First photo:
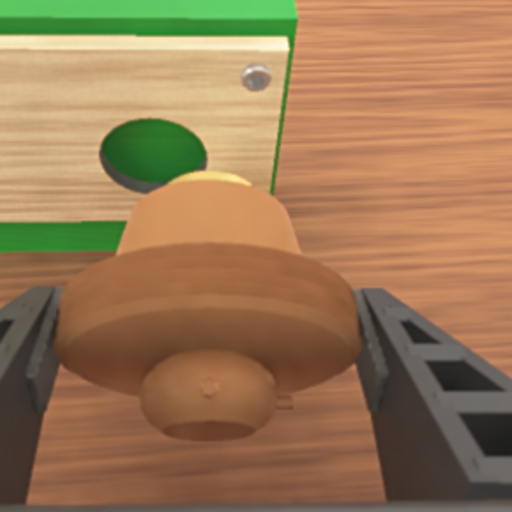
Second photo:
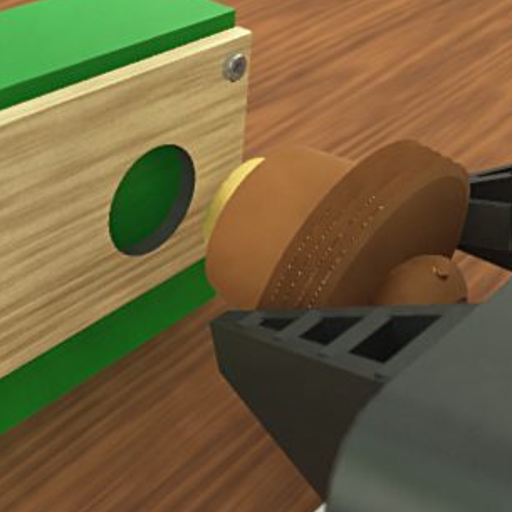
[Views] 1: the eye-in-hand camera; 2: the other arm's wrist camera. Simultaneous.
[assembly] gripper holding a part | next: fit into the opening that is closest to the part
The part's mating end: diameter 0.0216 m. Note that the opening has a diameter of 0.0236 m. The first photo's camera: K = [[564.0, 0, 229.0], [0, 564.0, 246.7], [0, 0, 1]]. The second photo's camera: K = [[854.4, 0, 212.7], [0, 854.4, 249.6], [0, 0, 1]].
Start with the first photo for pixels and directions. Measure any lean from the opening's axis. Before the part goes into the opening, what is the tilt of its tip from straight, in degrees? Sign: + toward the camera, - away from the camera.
+5.7°
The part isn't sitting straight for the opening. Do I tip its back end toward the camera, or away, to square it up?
Toward
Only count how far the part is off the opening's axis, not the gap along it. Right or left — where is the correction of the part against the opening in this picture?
Left
